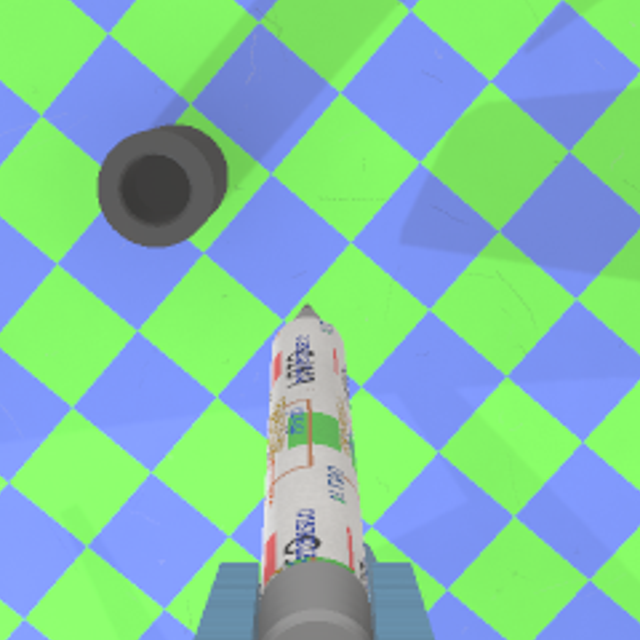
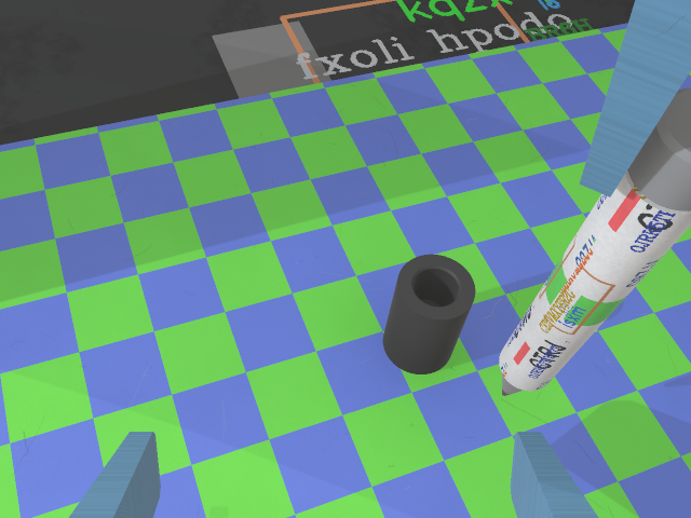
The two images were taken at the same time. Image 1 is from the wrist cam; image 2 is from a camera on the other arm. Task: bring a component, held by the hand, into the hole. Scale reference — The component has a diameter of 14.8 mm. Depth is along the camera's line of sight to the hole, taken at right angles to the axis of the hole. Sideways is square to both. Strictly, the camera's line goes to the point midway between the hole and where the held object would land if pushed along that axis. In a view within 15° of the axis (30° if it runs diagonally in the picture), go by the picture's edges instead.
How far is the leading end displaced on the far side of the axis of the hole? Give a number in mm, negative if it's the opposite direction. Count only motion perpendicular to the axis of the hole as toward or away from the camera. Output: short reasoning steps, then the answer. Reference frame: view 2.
Leading end at (504, 393), hole at (436, 286)
Gap along the axis ≈ 1.3 mm
Pushed straight in, it lands at (503, 395)
Its miss has a component of 73.1 px closer to the camera
Scale that way ≈ 2.65 px/mm
Offset = 73.1 / 2.65 = 27.6 mm
Final answer: -27.6

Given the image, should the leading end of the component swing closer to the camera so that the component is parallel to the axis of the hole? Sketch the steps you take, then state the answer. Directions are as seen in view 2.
If it were straight, the component would be seen about 31° from end-on
It's seen about 22° from end-on
Its back end leans 31 - 22 = 9° closer to the camera, so its leading end points farther from the camera
Final answer: yes
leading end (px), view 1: (307, 307)
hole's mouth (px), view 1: (155, 189)
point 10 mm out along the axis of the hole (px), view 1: (148, 193)
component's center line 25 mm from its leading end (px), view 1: (308, 348)
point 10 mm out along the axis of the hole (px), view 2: (442, 268)
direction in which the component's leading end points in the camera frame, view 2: [-0.03, 0.46, 0.89]
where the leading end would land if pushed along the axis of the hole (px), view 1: (307, 306)

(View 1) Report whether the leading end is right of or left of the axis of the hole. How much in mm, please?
33.6 mm right

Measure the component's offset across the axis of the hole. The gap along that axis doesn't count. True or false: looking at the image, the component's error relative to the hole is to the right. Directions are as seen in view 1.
True
